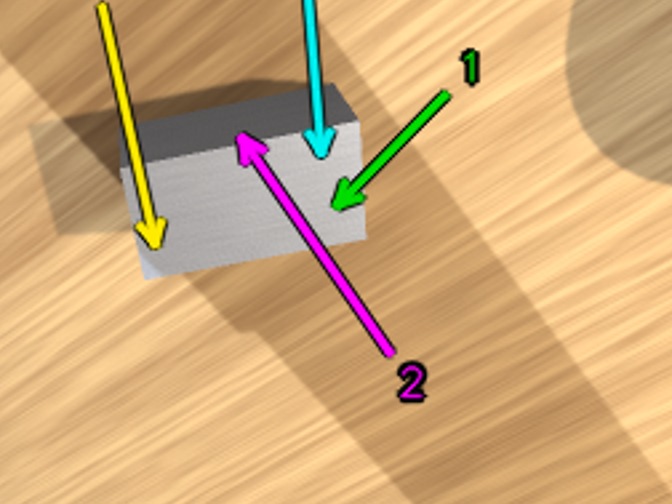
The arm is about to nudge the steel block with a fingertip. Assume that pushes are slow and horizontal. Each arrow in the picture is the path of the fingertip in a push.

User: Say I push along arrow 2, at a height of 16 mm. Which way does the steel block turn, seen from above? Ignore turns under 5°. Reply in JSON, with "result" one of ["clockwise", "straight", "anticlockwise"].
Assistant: {"result": "anticlockwise"}
